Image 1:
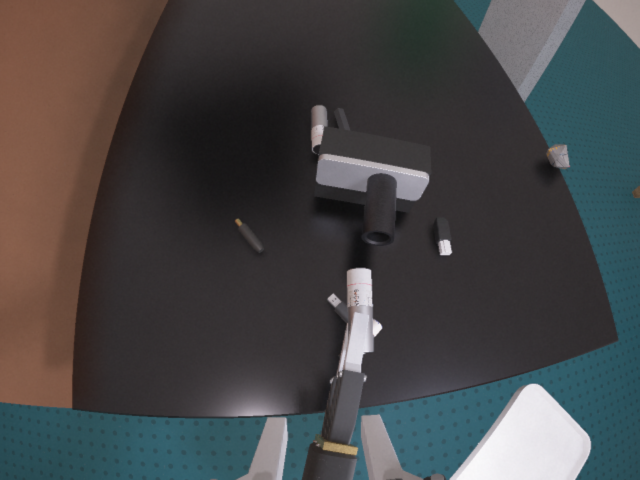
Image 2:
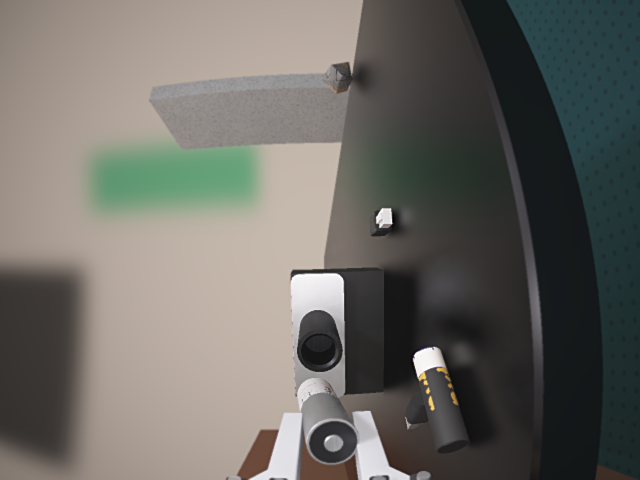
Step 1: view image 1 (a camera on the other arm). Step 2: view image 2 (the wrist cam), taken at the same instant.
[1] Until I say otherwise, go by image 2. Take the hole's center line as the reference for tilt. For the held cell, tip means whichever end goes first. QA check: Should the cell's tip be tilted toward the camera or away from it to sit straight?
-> The tip should be tilted 9° toward the camera.
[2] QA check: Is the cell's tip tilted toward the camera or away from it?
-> The tip is tilted 9° away from the camera.
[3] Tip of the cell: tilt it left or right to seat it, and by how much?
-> Right by 5°
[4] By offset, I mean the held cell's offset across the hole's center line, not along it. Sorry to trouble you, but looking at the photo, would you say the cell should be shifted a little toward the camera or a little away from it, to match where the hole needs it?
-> toward
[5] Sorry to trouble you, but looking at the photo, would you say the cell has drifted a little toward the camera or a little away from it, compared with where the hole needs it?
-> away
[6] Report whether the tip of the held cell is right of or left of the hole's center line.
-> left
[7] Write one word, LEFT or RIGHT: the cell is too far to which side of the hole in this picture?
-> LEFT
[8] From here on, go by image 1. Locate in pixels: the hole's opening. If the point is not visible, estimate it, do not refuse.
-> (377, 238)
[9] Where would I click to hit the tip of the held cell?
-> (358, 271)
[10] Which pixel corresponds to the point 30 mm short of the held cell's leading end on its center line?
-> (359, 305)
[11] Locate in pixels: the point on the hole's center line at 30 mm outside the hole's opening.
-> (375, 268)
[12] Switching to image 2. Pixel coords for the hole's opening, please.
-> (319, 351)
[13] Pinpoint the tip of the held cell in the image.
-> (315, 394)
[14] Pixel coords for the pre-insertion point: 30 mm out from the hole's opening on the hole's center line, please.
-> (321, 367)
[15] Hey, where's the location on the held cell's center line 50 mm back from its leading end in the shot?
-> (326, 425)
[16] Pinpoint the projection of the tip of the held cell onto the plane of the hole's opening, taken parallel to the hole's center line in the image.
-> (314, 371)
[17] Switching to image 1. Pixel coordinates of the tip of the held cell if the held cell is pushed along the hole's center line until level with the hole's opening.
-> (362, 234)
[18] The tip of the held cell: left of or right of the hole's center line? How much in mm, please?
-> left, 14.1 mm
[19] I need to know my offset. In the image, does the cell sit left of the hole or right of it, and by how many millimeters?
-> Left of it, 14.1 mm
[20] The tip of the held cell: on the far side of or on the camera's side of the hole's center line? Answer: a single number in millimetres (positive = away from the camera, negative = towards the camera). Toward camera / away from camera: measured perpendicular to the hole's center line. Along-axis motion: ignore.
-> -6.2
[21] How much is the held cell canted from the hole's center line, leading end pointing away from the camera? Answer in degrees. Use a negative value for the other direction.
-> -6
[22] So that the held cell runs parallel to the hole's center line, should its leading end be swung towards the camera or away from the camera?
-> away
